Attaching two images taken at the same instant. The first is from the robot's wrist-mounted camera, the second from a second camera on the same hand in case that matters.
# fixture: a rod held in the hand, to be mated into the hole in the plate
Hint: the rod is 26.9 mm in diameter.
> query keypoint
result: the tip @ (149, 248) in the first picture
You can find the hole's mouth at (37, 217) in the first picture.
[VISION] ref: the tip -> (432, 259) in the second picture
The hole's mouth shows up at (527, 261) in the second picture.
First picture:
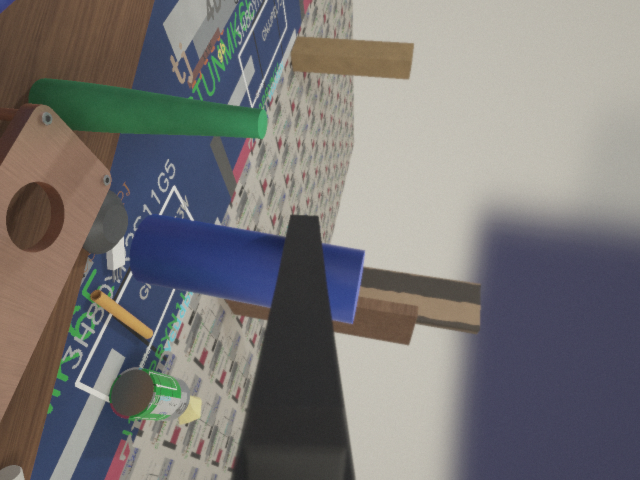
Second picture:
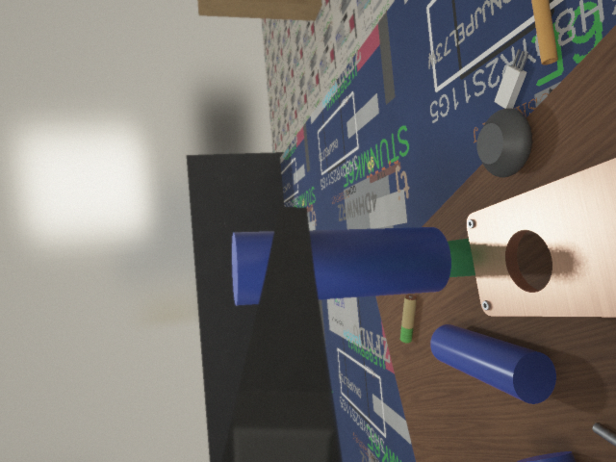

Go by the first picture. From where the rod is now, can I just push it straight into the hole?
No. Tilt the rod's rear end 2° nearer to the camera, pivoting on its tip. Shift the rod 0.54 cm toward the top of the picture and 0.31 cm nearer to the camera. Then slide it straight in.
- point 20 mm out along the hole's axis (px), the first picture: (81, 223)
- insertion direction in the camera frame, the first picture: [-0.98, -0.14, 0.17]
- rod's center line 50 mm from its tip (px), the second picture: (317, 264)
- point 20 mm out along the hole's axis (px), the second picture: (488, 265)
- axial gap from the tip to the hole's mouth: 4.88 cm
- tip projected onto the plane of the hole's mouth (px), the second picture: (531, 249)
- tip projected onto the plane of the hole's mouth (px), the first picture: (41, 231)

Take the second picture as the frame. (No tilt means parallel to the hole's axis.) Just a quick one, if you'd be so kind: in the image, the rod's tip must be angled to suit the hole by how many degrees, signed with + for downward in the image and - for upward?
-3°

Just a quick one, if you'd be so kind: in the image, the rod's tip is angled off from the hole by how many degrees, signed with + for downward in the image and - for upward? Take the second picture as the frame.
+3°
